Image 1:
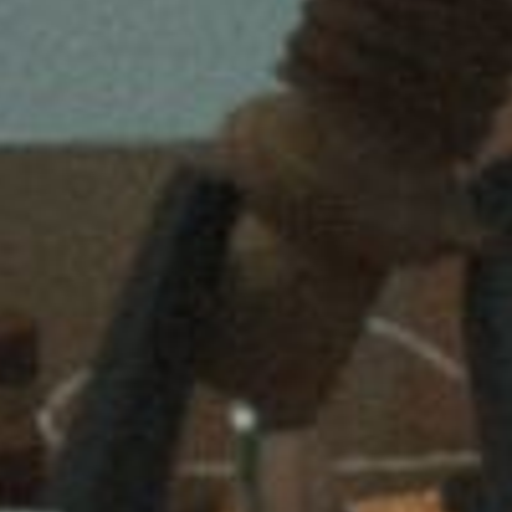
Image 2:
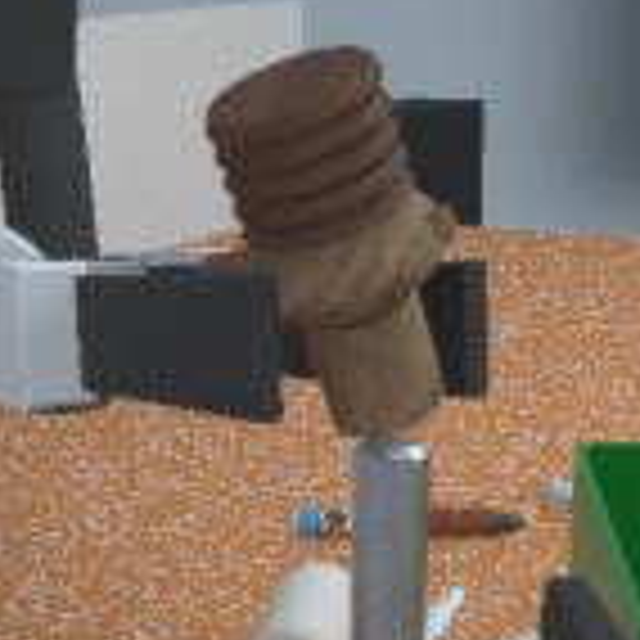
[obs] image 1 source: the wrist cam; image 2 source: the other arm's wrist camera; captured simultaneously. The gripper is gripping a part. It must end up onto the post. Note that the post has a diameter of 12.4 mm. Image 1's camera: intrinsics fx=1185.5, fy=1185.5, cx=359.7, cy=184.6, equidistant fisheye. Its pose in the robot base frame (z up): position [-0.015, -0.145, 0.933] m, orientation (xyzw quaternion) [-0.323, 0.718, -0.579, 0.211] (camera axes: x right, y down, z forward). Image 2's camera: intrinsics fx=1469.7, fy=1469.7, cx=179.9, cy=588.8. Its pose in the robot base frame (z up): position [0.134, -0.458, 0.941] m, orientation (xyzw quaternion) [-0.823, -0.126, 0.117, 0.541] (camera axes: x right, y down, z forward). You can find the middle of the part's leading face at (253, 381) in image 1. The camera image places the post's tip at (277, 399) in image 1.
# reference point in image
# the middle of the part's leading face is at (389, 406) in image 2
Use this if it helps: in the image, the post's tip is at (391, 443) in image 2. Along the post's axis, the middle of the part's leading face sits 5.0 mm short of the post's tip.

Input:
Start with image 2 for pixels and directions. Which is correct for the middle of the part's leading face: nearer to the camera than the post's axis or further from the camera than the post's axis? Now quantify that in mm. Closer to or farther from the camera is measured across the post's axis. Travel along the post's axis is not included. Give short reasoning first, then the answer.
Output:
Image 2: leading end at (389, 406), post at (391, 443)
Image 1: leading end at (253, 381), post at (277, 399)
Let g be the gap along the axis, d the offset away from image 2's camera, and s the offset to the right in image 2
s ≈ -0.5 mm
In image 2 it looks 5.9 mm out along the axis: 0.98 g + 0.19 d = 5.9
In image 1 it looks -2.8 mm across the axis (right is positive): -0.62 d - 0.78 s = -2.8
Solving: g = 5.0 mm, d = 5.1 mm
Answer: 5.1 mm further

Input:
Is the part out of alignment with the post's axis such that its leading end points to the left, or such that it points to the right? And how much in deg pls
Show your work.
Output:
Leading end at (389, 406)
50 mm back along its center line: (297, 114)
If it were straight, that would be at (396, 78)
The difference has a component of 94.8 px to the left
At about 6.85 px/mm, that's 94.8 / 6.85 = 13.8 mm
Its back end leans asin(13.8 / 50) = 16° that way, so its leading end points to the right
Answer: 16 degrees right

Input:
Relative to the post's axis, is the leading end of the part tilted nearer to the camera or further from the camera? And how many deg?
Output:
21 degrees further

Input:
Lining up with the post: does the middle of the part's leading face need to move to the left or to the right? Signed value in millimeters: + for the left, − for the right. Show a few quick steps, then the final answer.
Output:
Leading end at (389, 406), post at (391, 443)
Gap along the axis ≈ 5.0 mm
Pushed straight on, it lands at (388, 437)
Its miss has a component of 3.3 px to the left
Scale that way ≈ 6.29 px/mm
Offset = 3.3 / 6.29 = 0.5 mm
Answer: -0.5
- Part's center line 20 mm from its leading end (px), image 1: (320, 235)
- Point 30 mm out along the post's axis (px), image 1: (268, 174)
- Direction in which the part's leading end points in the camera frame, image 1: [-0.42, 0.90, 0.16]
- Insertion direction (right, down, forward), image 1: [0.01, 0.95, 0.32]
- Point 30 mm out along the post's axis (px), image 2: (395, 249)
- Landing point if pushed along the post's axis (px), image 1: (255, 417)

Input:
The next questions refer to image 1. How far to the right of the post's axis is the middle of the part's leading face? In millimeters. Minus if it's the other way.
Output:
-2.8

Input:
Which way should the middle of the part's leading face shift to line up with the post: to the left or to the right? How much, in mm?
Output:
2.8 mm right
